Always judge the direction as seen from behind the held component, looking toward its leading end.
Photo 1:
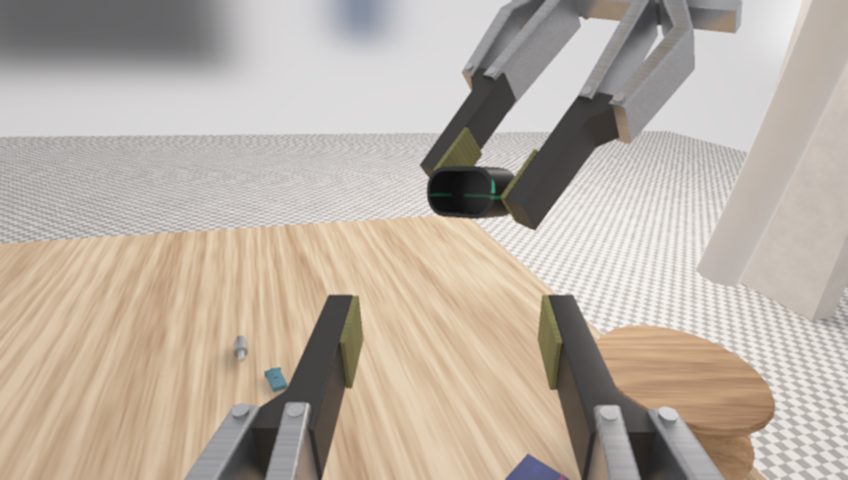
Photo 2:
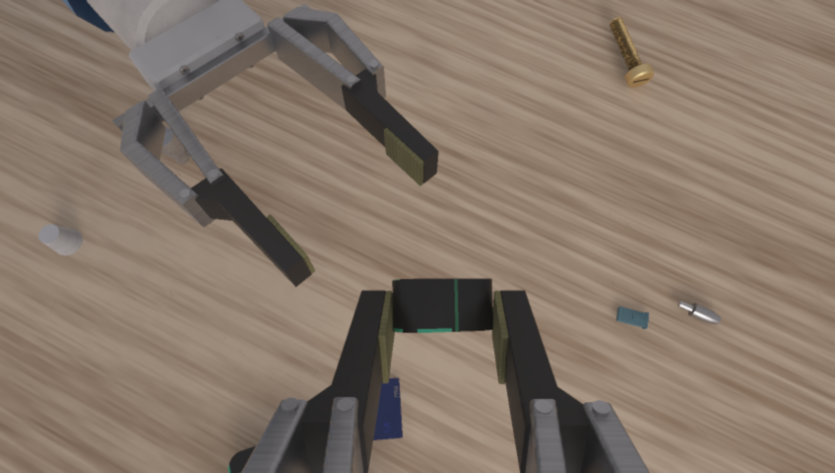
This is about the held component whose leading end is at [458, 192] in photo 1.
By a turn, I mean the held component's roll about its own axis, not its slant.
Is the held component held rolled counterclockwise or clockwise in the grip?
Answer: clockwise
